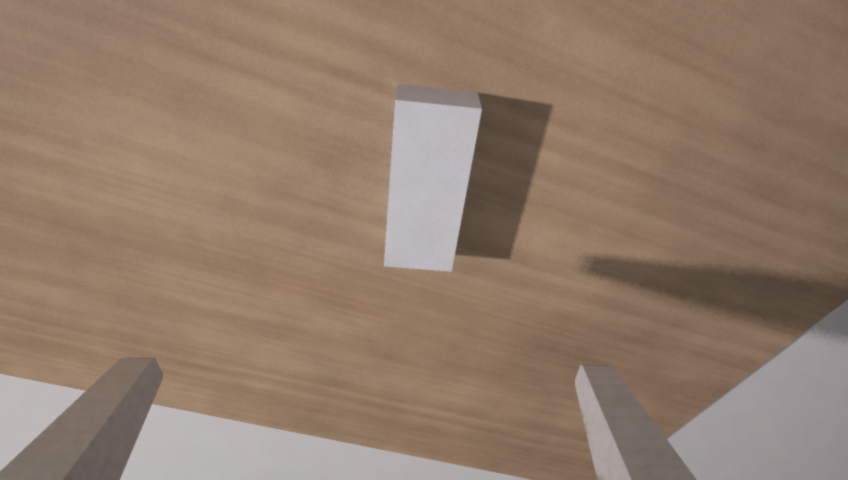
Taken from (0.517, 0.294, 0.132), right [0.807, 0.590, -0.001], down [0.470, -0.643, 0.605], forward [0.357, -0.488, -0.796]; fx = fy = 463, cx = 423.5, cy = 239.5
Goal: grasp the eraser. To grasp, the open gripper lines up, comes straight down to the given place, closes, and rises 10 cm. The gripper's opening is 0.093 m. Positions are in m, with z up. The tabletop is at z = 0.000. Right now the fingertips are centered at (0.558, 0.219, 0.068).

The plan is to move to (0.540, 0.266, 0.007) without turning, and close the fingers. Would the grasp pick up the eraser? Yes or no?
No
